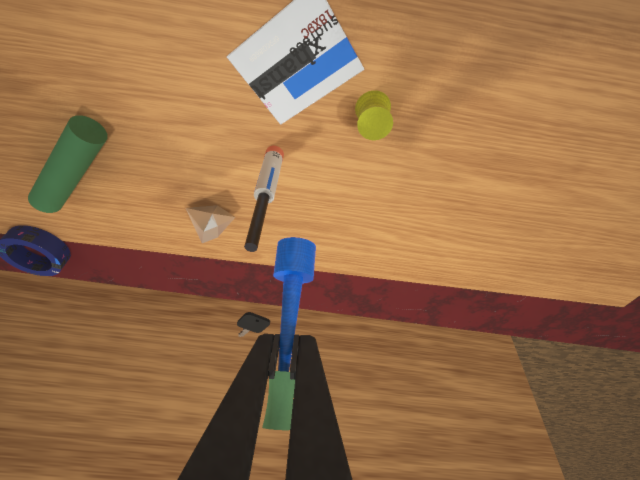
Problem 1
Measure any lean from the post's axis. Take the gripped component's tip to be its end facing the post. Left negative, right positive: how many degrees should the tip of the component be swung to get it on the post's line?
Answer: 3°
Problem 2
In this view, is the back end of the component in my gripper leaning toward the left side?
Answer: No
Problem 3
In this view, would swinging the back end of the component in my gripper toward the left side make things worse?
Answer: No
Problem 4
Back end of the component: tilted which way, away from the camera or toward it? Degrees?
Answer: Away from the camera, 20°
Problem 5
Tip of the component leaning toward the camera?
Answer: Yes
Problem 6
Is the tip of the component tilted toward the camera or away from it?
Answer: toward
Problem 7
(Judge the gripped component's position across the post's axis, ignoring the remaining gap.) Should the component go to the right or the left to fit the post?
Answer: It should go to the left.
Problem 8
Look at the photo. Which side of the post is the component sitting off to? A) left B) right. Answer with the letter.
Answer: B
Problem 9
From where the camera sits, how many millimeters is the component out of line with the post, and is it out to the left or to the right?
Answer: 19 mm, to the right
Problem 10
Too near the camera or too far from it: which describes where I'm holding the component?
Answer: Too near the camera.
